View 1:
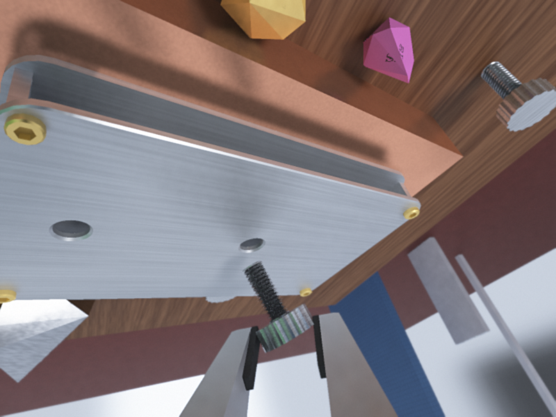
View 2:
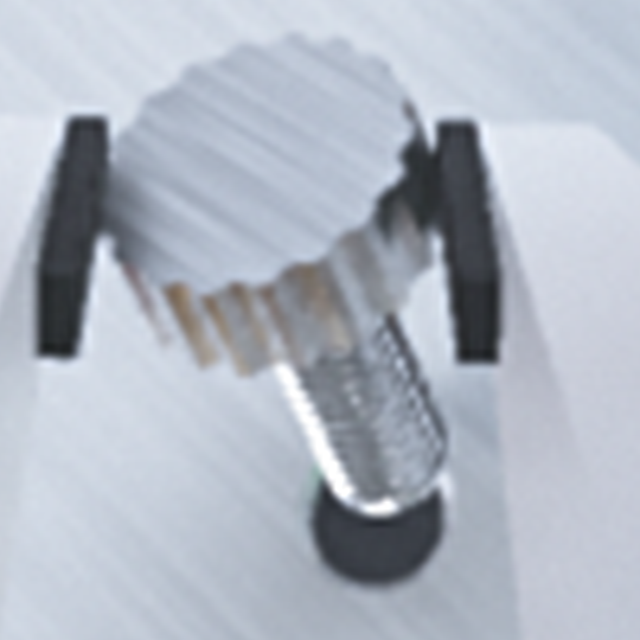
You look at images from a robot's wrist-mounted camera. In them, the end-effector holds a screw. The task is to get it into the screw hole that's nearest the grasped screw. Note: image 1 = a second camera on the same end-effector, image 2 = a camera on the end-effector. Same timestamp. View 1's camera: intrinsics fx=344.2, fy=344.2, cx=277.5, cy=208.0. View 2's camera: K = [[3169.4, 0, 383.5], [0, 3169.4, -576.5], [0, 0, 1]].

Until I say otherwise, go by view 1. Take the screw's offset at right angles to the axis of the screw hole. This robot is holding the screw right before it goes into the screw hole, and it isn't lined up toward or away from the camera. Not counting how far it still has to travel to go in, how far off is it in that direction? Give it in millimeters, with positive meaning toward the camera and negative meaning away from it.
-1 mm
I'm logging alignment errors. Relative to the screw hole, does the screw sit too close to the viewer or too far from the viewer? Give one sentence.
It sits too far from the viewer.
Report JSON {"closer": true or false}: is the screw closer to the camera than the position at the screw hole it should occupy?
{"closer": false}
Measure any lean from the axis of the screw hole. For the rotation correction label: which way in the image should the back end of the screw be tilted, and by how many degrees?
Left, 14°
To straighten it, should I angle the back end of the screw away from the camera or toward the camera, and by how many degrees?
Toward the camera, 17 degrees
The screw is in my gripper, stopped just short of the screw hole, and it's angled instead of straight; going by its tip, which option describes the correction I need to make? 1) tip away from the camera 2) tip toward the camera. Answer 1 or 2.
1
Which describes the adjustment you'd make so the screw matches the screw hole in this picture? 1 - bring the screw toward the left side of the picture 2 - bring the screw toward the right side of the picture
2
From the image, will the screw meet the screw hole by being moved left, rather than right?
No
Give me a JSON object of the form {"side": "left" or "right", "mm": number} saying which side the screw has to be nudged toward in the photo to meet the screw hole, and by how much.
{"side": "right", "mm": 2}
